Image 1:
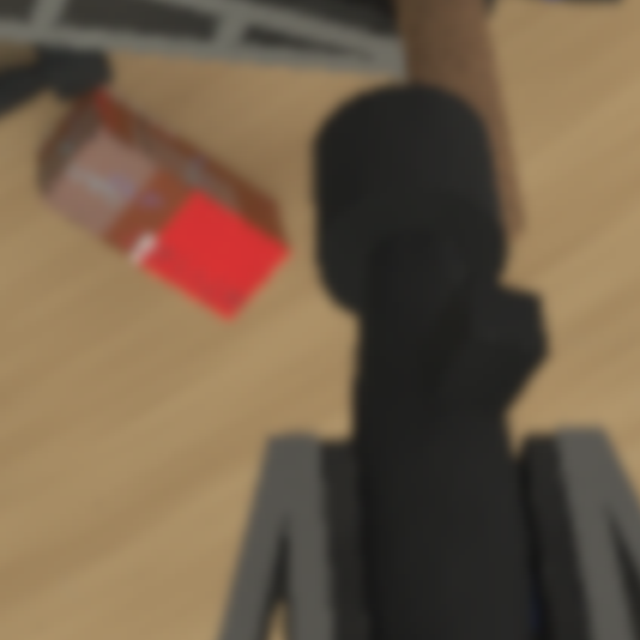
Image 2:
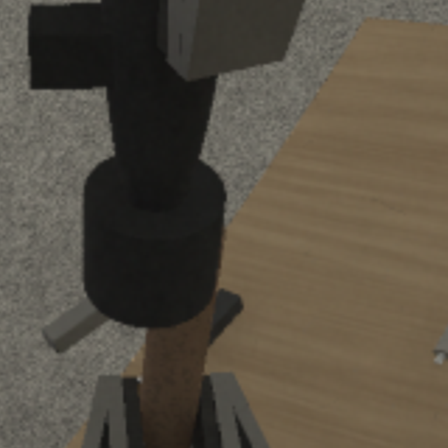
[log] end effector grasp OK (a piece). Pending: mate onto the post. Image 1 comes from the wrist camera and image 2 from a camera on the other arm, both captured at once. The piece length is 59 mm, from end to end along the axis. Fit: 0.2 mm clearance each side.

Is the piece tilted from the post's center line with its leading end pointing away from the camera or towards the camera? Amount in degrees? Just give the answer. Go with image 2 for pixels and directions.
Away, 2 degrees
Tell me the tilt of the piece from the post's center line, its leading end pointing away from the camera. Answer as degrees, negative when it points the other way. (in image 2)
2
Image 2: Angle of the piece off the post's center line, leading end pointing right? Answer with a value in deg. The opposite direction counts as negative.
1
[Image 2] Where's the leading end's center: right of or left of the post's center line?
Left
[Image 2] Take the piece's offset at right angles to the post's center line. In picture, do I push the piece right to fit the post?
Yes
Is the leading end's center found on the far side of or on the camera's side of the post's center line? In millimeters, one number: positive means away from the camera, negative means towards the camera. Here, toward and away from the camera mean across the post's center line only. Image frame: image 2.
-9.9
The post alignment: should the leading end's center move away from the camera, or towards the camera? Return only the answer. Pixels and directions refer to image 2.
Away
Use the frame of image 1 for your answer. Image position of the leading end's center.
x=400, y=150
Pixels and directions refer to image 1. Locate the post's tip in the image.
x=476, y=224
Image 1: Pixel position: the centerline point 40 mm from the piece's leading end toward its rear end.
x=442, y=558
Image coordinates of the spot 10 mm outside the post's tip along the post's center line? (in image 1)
x=490, y=314
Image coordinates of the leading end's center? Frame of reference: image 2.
x=149, y=282
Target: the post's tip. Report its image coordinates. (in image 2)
x=191, y=228
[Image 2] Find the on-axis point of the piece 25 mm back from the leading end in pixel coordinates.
x=160, y=82
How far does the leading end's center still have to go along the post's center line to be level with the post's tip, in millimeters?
0.4 mm
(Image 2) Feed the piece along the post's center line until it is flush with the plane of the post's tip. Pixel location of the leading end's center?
x=149, y=284
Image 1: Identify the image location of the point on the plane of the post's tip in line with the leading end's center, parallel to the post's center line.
x=400, y=146
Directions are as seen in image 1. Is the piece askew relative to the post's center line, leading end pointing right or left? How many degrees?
Right, 1 degree
